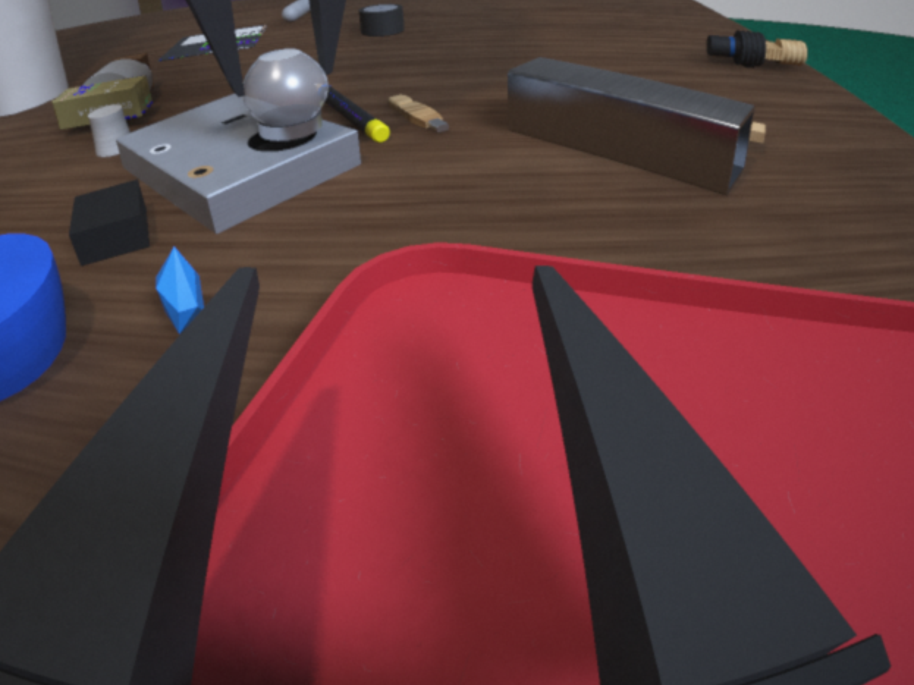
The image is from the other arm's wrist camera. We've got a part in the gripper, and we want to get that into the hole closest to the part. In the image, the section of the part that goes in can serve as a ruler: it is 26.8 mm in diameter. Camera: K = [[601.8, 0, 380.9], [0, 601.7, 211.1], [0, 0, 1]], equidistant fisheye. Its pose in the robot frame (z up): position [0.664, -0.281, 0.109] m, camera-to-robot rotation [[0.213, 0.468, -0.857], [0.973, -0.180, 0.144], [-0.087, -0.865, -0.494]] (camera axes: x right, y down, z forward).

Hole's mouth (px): (281,137)
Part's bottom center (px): (292,136)
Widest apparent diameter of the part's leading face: 29 px
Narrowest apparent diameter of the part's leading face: 11 px
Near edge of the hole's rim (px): (283,150)
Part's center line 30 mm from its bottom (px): (281,68)
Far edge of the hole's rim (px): (280,125)
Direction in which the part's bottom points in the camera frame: [0.09, 0.87, 0.49]

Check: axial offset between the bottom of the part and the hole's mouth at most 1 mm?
Yes
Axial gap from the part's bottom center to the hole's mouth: 0.1 mm
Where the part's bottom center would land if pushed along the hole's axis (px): (292,136)

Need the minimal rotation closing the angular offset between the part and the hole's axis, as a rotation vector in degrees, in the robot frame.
[0, 0, 0]

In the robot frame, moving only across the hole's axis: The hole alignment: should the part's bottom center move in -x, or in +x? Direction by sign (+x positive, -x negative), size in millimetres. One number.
-1.3

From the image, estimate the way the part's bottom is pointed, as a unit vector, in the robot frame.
[0.00, 0.00, -1.00]

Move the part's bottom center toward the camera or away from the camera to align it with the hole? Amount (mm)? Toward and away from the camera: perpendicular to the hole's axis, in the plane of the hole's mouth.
Away, 1.3 mm
